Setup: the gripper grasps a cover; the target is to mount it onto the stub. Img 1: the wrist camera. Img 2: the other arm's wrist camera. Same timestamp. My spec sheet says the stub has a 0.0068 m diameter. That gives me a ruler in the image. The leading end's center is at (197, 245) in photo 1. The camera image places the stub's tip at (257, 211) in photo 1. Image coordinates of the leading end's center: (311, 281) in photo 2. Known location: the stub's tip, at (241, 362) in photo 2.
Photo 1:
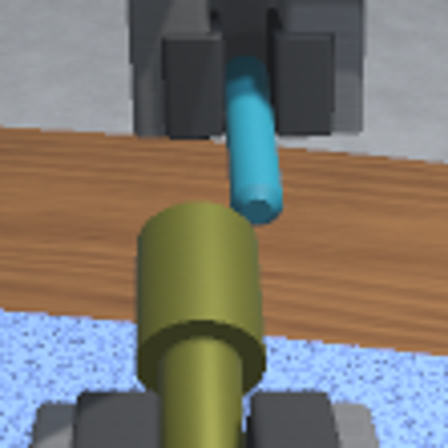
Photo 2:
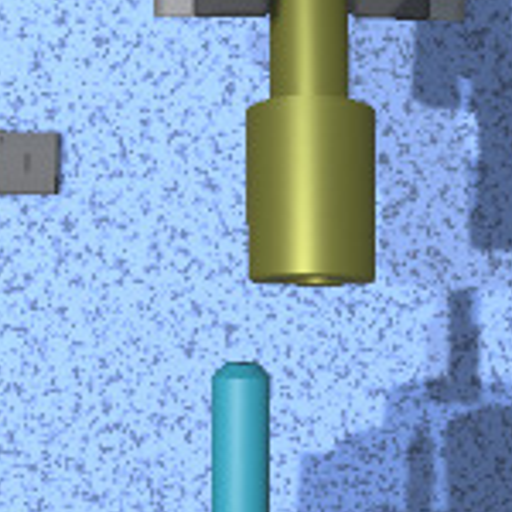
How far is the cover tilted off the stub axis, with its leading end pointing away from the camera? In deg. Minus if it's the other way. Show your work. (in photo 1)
If it were straight, the cover would be seen about 36° from end-on
It's seen about 42° from end-on
Its tail end leans 42 - 36 = 6° away from the camera, so its leading end points towards the camera
Answer: -6

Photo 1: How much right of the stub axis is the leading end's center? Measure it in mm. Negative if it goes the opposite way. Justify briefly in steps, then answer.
Leading end at (197, 245), stub at (257, 211)
Gap along the axis ≈ 9.6 mm
Pushed straight on, it lands at (195, 201)
Its miss has a component of 61.2 px left
Scale that way ≈ 7.89 px/mm
Offset = 61.2 / 7.89 = 7.8 mm
Answer: -7.8
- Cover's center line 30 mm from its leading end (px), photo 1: (202, 434)
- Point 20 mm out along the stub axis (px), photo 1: (266, 308)
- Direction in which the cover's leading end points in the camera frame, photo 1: [0.02, -0.79, 0.61]
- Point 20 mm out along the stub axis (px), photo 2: (242, 190)
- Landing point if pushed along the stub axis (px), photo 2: (310, 364)
